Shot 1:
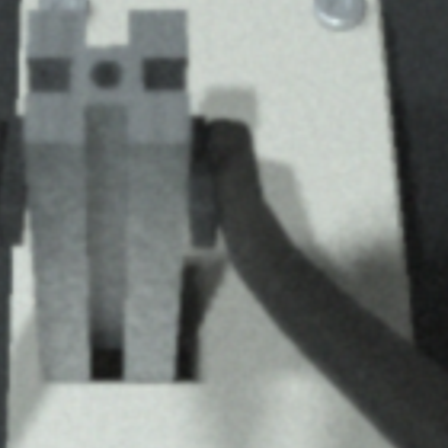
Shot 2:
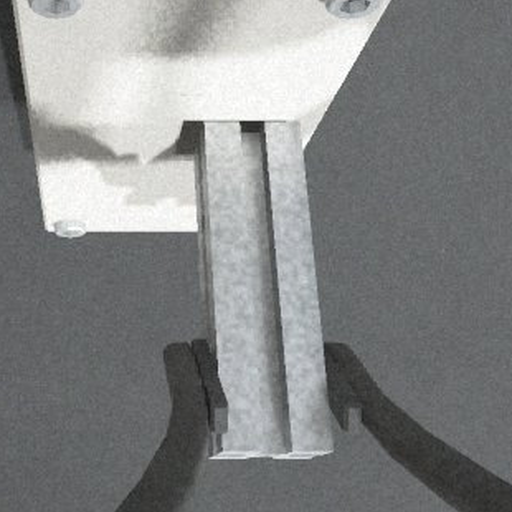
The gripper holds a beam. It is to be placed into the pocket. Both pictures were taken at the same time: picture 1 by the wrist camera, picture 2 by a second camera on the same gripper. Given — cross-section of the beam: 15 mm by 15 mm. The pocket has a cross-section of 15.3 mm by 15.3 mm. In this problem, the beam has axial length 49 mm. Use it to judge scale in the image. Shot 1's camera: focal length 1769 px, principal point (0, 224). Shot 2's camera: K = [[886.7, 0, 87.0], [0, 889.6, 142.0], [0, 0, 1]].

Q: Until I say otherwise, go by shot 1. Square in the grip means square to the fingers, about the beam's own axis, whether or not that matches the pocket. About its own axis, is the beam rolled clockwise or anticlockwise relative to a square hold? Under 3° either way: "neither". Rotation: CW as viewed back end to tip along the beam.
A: neither
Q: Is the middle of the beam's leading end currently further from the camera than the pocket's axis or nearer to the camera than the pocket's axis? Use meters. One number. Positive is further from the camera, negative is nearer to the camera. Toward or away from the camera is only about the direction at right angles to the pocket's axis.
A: -0.001
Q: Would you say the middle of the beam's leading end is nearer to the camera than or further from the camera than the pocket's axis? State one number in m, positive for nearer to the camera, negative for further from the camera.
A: 0.001
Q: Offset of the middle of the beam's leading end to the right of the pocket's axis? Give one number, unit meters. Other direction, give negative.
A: -0.003
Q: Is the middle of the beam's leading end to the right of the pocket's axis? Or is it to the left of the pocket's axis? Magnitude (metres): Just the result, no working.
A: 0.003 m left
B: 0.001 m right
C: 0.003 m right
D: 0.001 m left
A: A
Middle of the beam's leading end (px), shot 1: (106, 323)
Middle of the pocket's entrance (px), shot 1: (132, 318)
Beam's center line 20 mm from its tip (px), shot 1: (106, 234)
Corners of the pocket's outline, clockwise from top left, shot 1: (66, 260), (197, 261), (200, 378), (65, 377)
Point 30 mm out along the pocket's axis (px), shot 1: (136, 178)
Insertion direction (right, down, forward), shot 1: [0.05, 0.52, 0.85]
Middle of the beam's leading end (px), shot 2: (244, 140)
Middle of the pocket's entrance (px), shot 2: (225, 141)
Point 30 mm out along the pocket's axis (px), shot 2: (237, 323)
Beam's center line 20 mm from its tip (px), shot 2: (253, 258)
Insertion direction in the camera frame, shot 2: [0.00, -0.92, 0.39]
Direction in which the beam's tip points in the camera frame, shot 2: [0.00, -0.92, 0.39]
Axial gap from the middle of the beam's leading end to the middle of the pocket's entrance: 0.000 m
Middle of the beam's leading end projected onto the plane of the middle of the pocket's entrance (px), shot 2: (244, 139)
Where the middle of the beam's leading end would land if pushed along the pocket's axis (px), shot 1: (106, 323)
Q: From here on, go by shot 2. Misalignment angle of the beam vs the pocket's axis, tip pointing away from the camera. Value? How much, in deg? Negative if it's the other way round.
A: 0
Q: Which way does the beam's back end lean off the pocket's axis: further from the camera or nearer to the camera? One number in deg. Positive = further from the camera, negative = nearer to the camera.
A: 0
